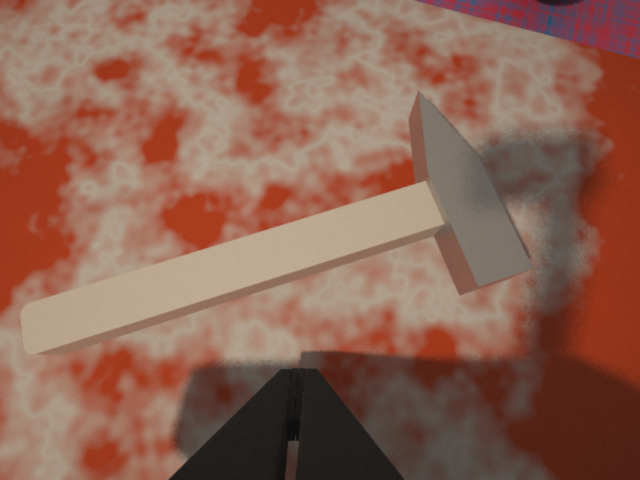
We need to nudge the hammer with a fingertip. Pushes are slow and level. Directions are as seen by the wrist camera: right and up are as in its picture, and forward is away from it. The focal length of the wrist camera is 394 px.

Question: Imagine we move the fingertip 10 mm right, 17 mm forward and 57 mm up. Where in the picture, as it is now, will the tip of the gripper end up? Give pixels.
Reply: [327, 216]

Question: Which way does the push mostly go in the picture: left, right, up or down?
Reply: up

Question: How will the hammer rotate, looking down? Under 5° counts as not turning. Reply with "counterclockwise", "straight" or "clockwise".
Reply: clockwise

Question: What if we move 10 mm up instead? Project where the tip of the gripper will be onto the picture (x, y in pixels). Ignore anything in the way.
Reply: [299, 349]

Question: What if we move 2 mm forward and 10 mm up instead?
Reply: [299, 345]
